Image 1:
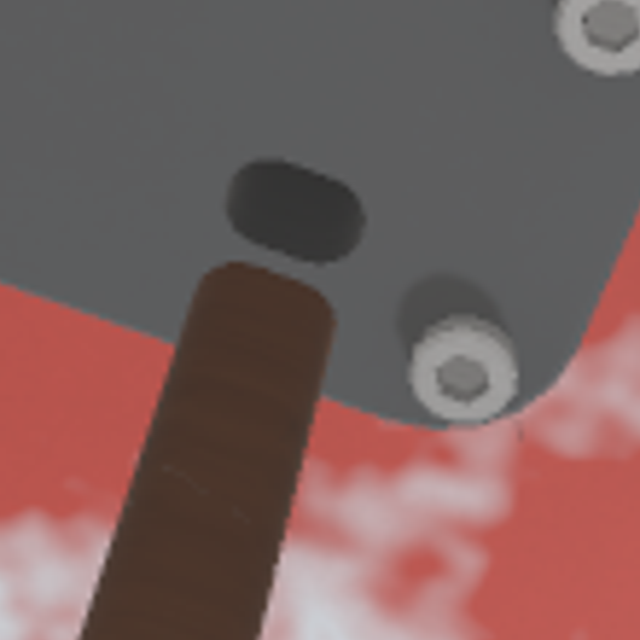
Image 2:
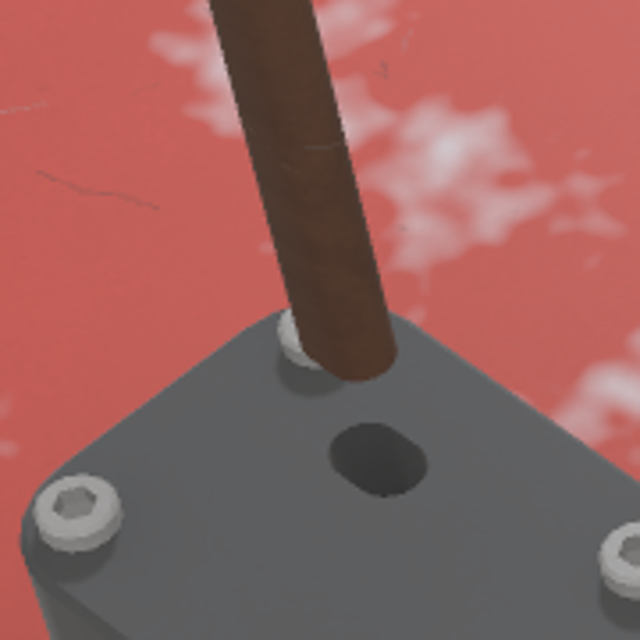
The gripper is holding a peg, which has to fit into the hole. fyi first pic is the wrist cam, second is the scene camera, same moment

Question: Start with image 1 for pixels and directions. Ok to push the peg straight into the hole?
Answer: Yes. It's lined up and straight, so guide it straight in.
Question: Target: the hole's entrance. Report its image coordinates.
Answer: (294, 211)
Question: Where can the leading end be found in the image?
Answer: (264, 314)
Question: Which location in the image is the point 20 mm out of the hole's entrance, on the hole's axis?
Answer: (240, 398)
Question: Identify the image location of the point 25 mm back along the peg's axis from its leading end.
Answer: (185, 585)
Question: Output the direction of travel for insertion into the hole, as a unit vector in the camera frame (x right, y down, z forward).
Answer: [0.08, -0.50, 0.86]
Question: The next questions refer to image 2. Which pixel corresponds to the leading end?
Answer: (348, 346)
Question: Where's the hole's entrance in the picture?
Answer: (378, 459)
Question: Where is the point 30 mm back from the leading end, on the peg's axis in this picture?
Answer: (266, 25)
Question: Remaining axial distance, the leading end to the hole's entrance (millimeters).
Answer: 11.7 mm
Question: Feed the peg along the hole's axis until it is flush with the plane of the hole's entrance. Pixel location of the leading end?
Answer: (377, 460)
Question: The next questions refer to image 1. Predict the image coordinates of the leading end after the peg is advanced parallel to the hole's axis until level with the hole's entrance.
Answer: (294, 210)
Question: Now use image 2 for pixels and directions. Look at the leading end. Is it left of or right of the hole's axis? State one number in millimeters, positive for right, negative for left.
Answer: 0.0
